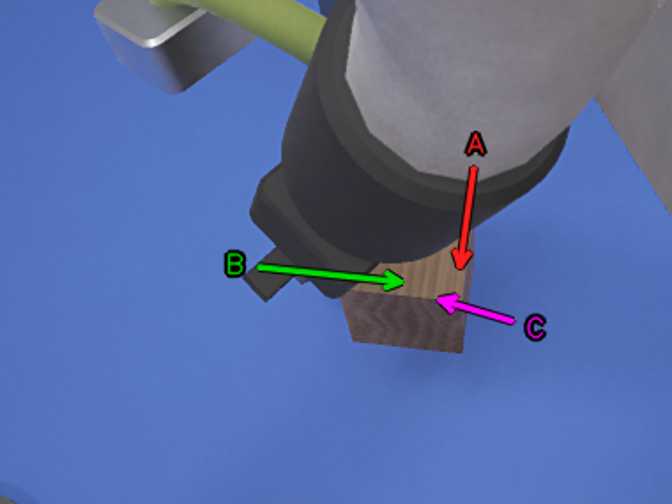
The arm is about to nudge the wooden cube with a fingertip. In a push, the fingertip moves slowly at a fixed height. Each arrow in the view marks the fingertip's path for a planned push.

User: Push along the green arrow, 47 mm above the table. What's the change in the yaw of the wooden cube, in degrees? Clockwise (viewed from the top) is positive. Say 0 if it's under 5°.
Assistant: -40
